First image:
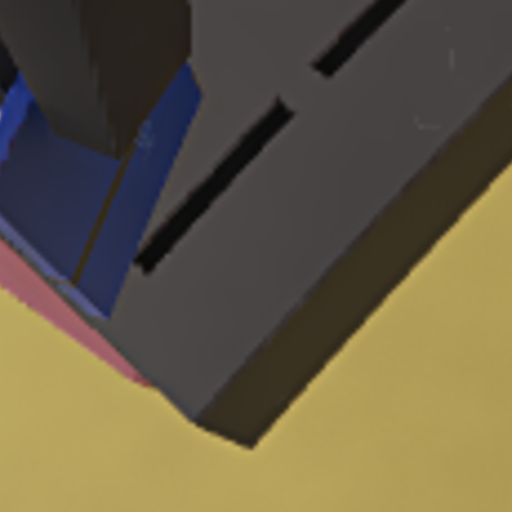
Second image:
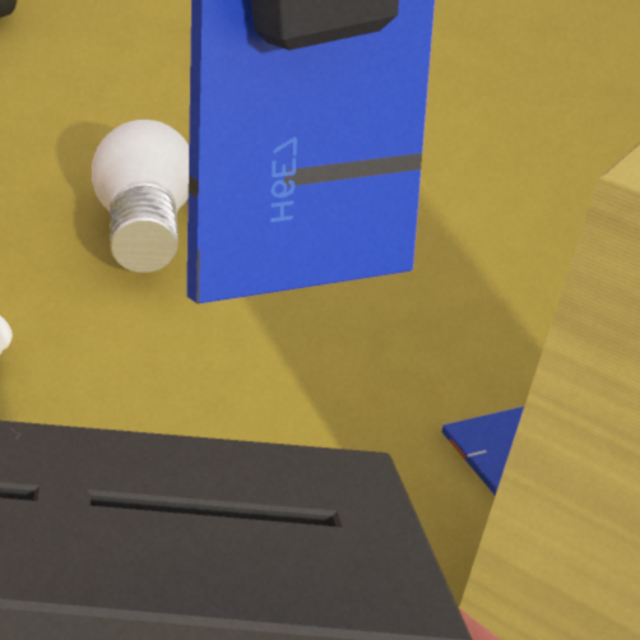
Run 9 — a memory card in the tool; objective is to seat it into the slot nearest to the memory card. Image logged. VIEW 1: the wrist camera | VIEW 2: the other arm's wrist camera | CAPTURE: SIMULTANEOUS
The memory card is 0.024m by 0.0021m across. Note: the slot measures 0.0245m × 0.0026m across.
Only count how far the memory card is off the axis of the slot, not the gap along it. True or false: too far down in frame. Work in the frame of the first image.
True
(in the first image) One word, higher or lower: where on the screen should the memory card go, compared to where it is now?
higher
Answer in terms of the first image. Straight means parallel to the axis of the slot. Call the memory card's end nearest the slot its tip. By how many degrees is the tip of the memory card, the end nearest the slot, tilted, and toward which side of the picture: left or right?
4° to the left
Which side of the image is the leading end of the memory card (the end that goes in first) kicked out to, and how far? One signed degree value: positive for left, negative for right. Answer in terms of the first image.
4°
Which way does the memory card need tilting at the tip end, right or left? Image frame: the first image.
Right
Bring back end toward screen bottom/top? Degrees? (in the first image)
Toward screen bottom, 4°
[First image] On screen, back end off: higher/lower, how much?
Higher, 4°
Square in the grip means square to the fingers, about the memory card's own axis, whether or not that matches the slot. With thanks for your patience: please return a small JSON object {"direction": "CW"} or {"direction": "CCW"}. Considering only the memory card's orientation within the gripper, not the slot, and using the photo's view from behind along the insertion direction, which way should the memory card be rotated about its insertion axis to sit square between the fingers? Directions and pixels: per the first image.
{"direction": "CW"}
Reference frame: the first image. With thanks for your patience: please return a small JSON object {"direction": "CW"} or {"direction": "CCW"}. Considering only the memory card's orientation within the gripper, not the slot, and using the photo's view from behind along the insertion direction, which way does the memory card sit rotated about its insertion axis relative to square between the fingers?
{"direction": "CCW"}
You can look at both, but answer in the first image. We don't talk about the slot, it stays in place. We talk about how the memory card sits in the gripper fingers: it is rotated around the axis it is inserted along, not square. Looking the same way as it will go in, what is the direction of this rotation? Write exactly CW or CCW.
CCW
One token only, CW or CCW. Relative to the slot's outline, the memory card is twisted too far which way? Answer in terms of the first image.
CCW
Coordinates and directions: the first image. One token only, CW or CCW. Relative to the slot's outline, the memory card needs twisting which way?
CW
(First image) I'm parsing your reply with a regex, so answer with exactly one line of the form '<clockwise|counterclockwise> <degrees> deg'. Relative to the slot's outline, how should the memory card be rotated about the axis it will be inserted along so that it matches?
clockwise 23 deg
